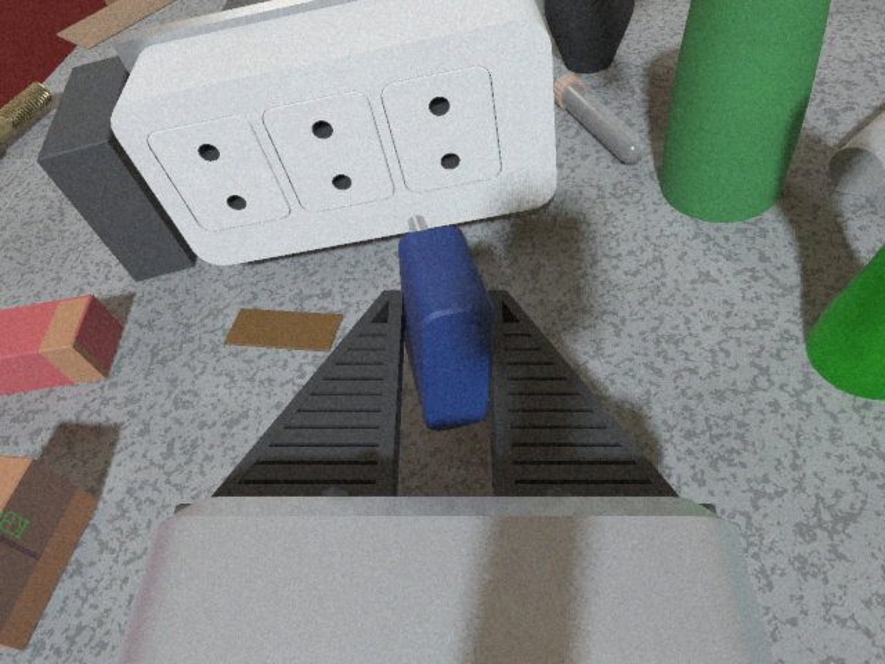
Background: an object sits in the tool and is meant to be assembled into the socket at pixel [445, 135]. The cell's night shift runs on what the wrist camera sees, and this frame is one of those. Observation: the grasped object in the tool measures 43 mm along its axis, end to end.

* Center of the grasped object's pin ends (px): [417, 250]
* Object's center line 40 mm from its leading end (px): [455, 366]
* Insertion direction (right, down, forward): [-0.08, -0.77, 0.63]
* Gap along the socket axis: 41.6 mm
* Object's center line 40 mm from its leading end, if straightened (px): [426, 375]
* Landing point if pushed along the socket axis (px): [410, 154]
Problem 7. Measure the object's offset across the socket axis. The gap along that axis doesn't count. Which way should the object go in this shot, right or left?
It should go right.
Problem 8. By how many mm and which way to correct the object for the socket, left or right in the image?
11.0 mm right
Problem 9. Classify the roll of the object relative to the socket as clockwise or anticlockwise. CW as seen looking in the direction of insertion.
Clockwise
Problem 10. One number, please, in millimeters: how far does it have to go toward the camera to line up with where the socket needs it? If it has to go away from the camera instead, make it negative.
+5.5 mm
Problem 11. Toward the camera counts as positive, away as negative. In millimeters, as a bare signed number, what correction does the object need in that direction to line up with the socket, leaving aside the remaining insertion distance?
5.5
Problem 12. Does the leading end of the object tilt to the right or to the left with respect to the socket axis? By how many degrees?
Left, 9°
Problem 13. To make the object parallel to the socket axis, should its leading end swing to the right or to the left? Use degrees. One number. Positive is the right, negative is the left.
+9
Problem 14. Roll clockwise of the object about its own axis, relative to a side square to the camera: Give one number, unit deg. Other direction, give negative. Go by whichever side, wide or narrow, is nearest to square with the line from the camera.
+12
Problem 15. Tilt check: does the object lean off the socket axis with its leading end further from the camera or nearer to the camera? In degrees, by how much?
Further, 2°
